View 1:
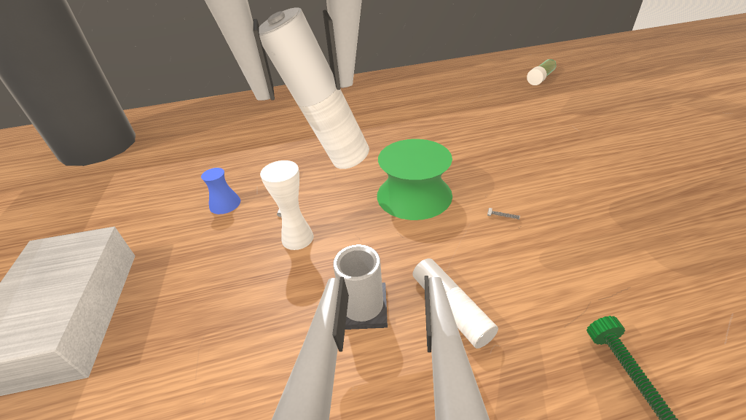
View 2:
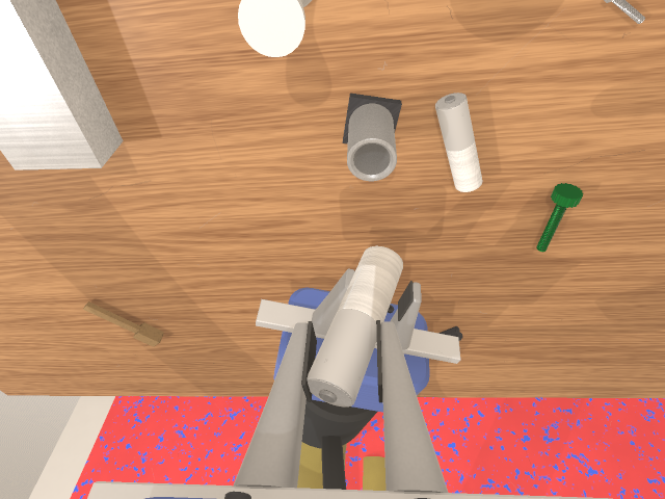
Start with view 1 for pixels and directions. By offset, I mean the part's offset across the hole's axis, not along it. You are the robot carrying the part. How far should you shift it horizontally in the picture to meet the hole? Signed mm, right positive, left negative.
-3.3 mm
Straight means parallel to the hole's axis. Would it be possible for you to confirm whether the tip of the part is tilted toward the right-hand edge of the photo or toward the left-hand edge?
It is tilted toward the right-hand edge.
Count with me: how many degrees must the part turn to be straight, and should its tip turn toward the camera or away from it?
3 degrees, toward the camera.
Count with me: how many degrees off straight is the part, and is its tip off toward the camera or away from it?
3 degrees, away from the camera.
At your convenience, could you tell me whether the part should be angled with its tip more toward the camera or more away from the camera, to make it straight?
Toward
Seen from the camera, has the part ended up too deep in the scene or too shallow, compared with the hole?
Too shallow
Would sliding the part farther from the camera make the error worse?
No
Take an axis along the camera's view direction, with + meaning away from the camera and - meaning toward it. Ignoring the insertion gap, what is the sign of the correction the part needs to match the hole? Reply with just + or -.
+
